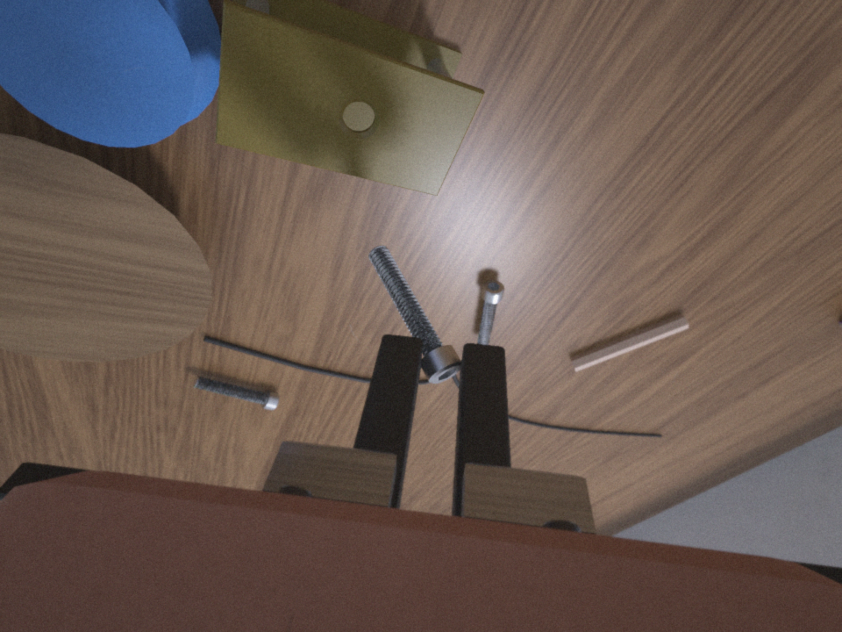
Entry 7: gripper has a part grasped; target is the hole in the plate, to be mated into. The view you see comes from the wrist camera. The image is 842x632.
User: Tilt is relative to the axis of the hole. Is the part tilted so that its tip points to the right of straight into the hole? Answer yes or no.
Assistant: no
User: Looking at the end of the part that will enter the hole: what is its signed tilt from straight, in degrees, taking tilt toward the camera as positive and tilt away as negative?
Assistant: 14°
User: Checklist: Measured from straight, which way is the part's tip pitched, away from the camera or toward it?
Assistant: The tip is pitched 14° toward the camera.
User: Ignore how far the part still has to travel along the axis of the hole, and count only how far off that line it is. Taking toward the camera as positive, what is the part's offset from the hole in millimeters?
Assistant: -32 mm
